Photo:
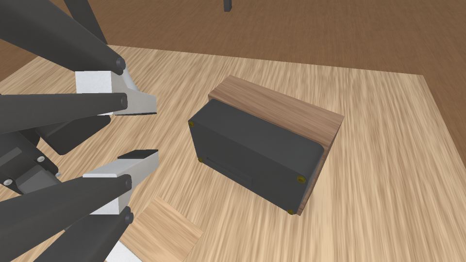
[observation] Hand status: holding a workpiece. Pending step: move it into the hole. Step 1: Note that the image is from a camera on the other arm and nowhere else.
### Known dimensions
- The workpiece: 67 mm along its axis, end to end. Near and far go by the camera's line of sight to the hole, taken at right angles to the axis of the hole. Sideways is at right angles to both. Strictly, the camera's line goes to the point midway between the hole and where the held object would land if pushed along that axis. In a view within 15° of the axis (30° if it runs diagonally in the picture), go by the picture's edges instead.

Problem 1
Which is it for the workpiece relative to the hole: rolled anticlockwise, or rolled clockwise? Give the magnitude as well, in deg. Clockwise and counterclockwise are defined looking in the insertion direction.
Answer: clockwise, 16°

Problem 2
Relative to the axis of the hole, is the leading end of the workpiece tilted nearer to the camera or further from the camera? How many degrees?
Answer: nearer, 2°

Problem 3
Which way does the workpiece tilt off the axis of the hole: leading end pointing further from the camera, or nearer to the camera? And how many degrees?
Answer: nearer, 2°

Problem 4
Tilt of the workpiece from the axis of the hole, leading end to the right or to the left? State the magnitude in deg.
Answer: left, 1°

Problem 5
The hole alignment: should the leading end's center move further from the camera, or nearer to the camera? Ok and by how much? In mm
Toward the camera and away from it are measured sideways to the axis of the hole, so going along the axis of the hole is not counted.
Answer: Unclear from this view: probably between 4.0 mm further and 15.0 mm further. I'd look again from closer, or from another side.

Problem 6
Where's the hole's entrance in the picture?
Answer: (226, 169)

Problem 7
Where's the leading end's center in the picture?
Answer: (180, 213)

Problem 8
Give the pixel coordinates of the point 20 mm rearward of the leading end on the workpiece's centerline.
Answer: (163, 234)

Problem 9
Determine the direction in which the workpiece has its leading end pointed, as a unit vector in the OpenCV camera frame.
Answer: [0.56, -0.66, 0.50]

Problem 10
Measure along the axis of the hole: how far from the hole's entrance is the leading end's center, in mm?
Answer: 64.9 mm

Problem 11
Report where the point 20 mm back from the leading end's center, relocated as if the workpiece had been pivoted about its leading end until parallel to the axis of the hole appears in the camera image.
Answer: (163, 233)

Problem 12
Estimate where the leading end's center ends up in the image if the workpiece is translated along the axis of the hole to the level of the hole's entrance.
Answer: (223, 160)
